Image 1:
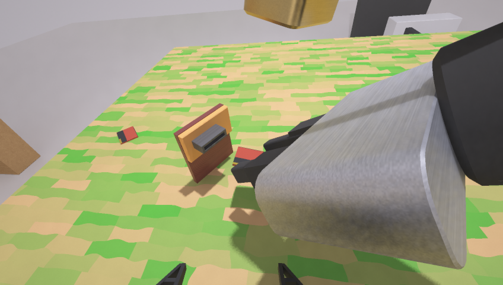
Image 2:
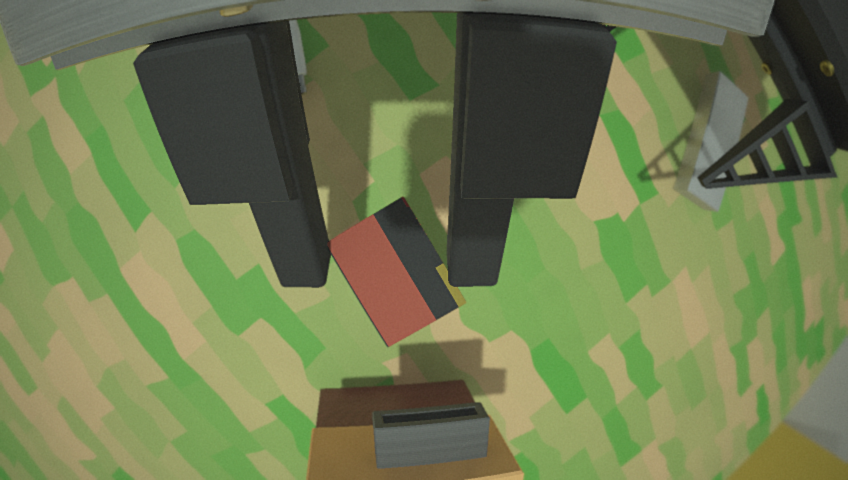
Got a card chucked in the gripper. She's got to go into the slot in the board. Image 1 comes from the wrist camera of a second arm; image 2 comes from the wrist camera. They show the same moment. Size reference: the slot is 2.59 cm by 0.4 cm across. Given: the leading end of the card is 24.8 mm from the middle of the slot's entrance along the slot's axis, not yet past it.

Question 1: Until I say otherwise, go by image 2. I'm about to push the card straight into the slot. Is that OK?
Not yet. Tilt the card's back end 30° right and 8° toward the camera, pivoting on its leading end. Roll it 9° counterclockwise, as seen from its back end. Move the card 0.9 mm right and 5.1 mm toward the camera. Then push it straight in.
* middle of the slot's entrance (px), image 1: (215, 140)
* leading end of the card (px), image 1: (235, 155)
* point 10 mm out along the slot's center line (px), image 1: (222, 145)
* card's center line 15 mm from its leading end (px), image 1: (251, 158)
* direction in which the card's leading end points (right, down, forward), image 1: [-0.98, -0.20, 0.05]
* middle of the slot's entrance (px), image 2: (430, 415)
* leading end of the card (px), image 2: (426, 325)
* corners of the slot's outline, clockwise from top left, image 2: (382, 415), (474, 406), (478, 413), (383, 422)
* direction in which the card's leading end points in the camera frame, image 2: [0.51, 0.86, 0.02]
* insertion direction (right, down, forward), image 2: [0.01, 0.99, 0.17]
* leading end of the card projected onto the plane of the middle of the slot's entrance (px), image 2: (427, 405)
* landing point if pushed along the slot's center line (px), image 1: (216, 144)
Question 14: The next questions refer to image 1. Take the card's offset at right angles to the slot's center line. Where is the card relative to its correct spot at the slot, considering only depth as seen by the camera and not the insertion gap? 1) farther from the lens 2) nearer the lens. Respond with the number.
1
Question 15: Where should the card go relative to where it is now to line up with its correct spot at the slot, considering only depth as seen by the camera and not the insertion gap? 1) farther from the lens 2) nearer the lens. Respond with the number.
2
